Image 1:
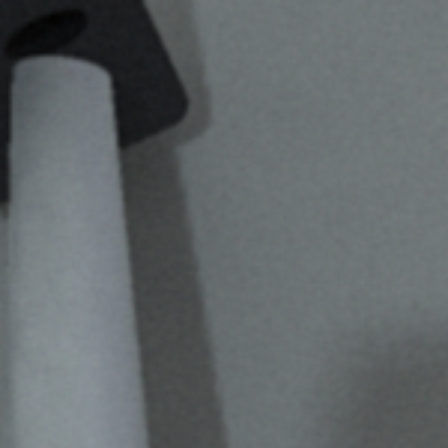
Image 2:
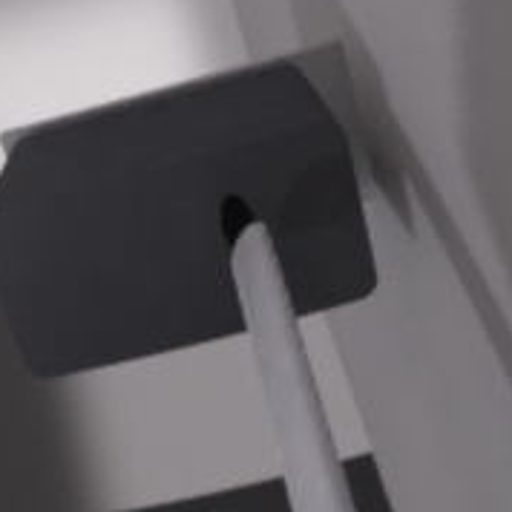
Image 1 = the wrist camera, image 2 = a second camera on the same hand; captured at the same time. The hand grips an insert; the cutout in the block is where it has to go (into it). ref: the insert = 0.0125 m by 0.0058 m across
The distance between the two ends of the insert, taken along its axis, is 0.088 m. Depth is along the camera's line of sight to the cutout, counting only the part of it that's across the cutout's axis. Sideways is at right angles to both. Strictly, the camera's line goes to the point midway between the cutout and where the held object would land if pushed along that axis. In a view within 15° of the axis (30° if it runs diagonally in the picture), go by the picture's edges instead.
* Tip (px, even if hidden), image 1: (60,71)
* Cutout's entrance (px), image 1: (46,34)
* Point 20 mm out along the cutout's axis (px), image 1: (93,113)
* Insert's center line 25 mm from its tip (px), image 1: (66,210)
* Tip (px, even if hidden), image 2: (249,247)
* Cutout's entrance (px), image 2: (238,226)
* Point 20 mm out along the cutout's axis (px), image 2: (250,278)
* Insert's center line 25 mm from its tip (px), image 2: (281,359)
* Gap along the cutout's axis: 7.9 mm
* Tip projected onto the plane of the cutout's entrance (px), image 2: (244,228)
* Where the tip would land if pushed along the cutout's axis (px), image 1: (43,42)
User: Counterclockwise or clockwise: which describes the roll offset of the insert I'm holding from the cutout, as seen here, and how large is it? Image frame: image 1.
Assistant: Clockwise, 25°.
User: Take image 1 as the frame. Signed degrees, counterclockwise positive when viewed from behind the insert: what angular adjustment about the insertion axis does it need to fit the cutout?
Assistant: +25
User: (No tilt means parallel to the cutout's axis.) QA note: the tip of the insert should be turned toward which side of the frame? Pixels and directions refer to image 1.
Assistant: Left
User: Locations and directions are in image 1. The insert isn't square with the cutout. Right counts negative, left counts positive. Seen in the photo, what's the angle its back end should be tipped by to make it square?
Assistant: -18°
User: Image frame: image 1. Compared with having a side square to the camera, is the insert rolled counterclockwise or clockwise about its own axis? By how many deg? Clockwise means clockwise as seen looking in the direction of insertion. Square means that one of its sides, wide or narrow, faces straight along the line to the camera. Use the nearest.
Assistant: 5° clockwise
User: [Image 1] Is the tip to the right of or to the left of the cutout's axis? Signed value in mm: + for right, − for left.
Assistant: -0.8
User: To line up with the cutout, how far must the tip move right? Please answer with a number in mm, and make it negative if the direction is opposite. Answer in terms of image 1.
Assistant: +0.8
